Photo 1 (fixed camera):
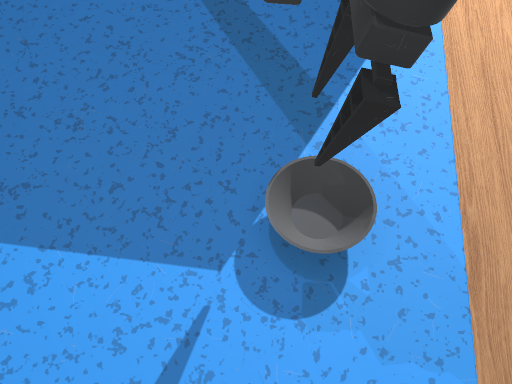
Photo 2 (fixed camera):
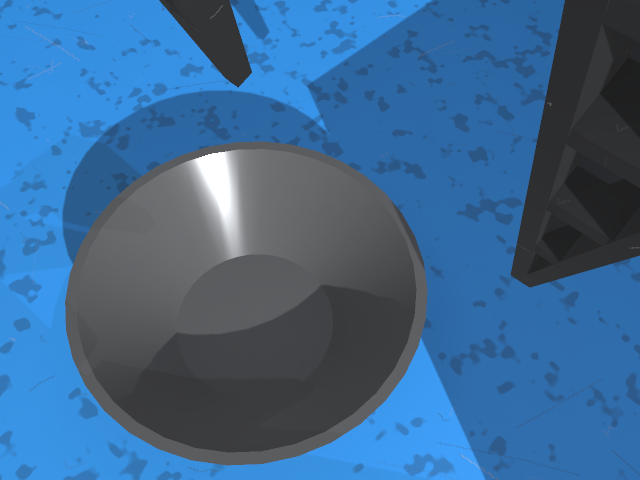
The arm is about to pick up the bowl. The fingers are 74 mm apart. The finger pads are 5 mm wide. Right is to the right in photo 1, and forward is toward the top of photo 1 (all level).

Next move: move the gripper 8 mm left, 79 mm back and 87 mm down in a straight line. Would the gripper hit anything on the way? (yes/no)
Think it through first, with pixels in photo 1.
Path of the gripper's tip: [315, 128] to [303, 246]
Height above the table: 113 mm to 26 mm
Nothing is in the way.
Answer: no
